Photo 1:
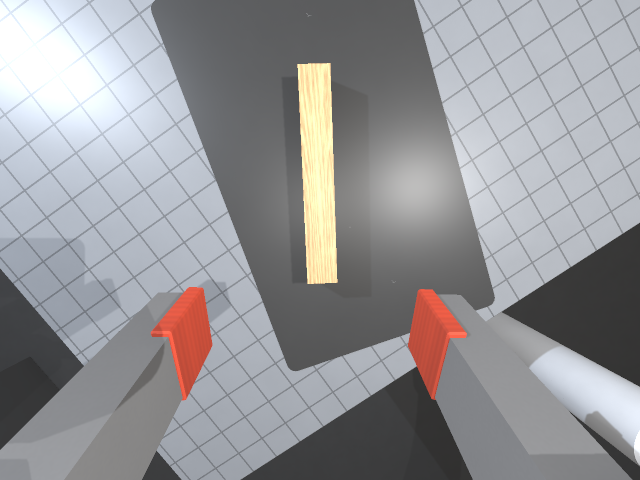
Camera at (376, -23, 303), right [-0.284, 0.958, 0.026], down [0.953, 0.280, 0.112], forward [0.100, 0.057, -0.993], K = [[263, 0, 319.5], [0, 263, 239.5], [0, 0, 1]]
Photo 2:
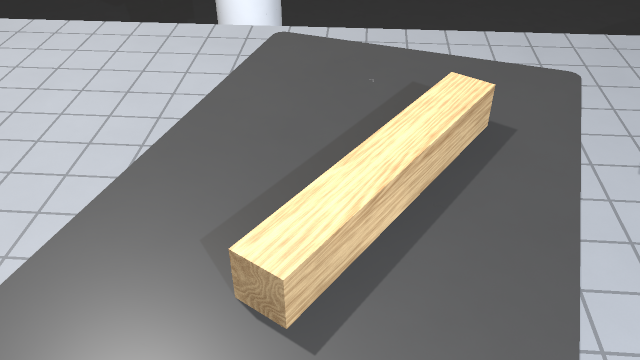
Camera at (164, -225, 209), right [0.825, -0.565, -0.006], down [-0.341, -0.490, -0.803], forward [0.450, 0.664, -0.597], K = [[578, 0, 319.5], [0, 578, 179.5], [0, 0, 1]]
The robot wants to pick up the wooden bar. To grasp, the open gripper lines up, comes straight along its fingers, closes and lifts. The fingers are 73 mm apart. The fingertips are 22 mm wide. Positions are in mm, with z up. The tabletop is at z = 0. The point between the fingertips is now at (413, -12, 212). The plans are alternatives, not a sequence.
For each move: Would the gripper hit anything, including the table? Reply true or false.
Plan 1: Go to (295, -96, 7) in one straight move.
true
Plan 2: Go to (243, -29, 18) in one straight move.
true
